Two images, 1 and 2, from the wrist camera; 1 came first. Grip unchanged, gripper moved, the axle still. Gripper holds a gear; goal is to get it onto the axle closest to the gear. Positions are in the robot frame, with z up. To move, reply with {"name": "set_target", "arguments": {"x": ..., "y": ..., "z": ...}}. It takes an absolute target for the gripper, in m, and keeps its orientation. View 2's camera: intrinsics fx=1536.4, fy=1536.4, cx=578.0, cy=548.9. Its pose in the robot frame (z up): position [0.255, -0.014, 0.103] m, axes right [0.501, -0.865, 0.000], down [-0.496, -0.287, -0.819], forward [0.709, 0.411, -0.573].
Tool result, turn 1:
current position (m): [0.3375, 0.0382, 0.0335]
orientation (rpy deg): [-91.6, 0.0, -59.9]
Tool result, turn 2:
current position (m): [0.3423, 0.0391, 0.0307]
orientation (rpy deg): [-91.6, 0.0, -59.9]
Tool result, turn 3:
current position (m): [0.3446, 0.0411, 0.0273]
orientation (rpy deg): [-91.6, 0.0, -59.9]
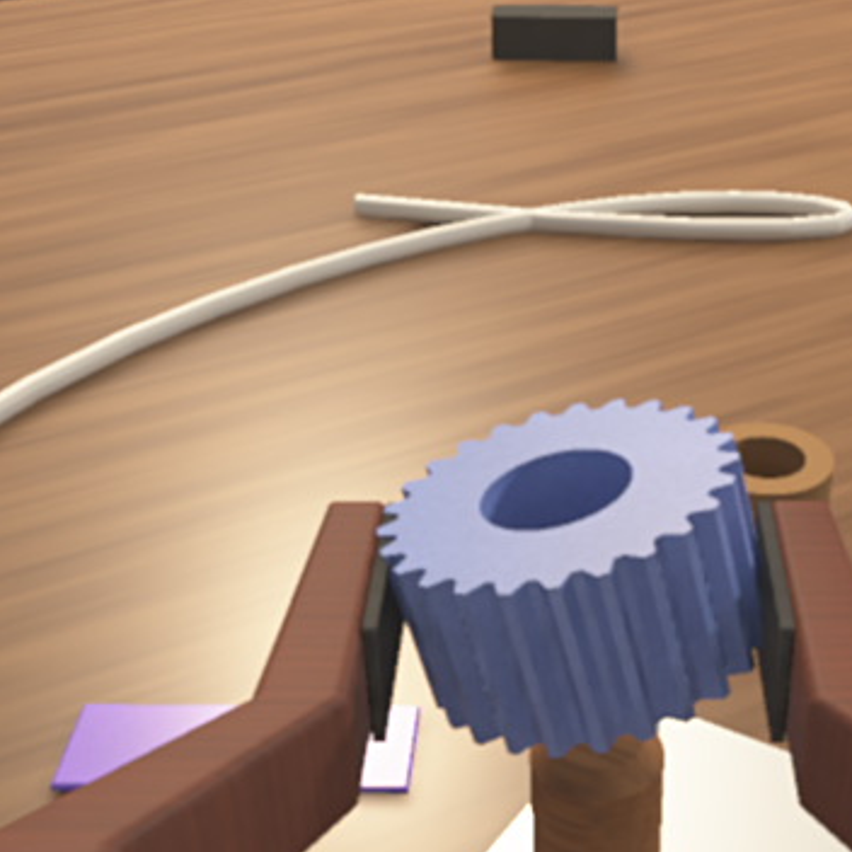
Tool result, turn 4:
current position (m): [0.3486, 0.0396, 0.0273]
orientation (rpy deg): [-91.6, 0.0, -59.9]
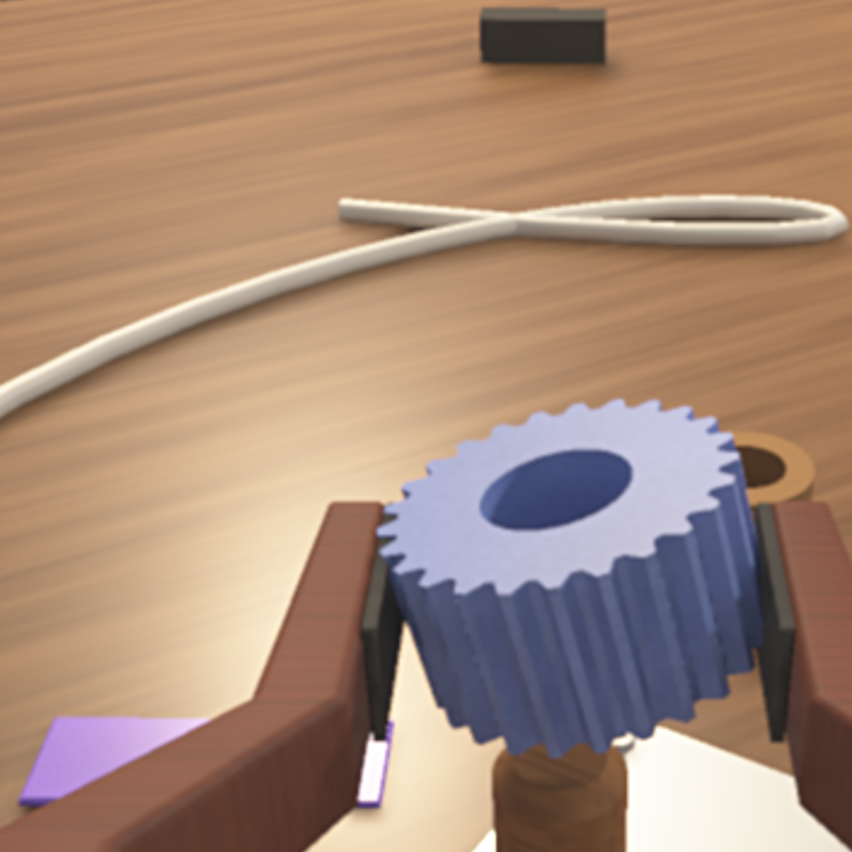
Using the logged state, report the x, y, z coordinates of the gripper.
[0.3486, 0.0396, 0.0273]

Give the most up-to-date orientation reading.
[-91.6, 0.0, -59.9]

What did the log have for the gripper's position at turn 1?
[0.3375, 0.0382, 0.0335]

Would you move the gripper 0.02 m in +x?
{"name": "set_target", "arguments": {"x": 0.3686, "y": 0.0396, "z": 0.0273}}
